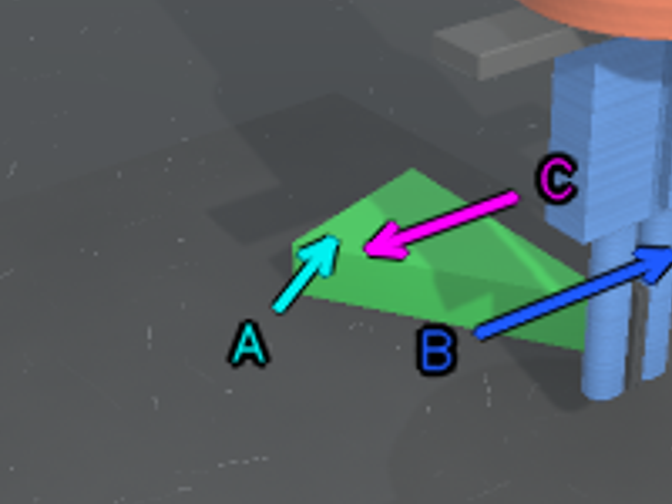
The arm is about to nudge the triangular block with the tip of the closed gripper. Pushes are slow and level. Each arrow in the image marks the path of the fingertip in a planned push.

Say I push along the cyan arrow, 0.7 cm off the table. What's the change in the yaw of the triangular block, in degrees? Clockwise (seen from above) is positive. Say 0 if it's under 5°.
33
